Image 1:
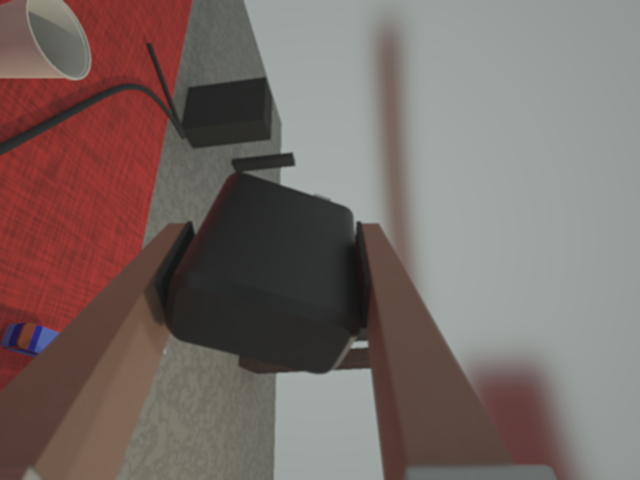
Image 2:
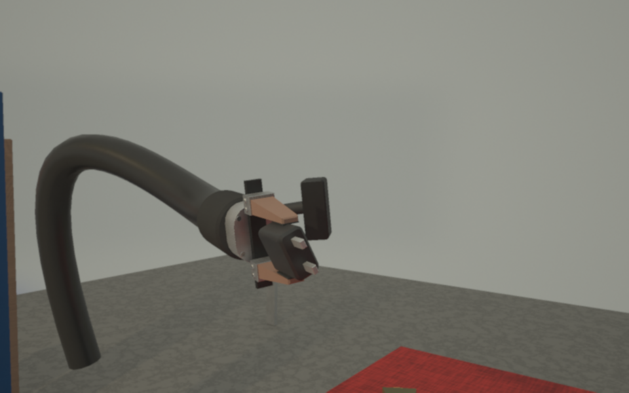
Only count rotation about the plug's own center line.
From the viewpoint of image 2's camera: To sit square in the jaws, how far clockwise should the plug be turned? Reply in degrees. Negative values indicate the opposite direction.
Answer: 19
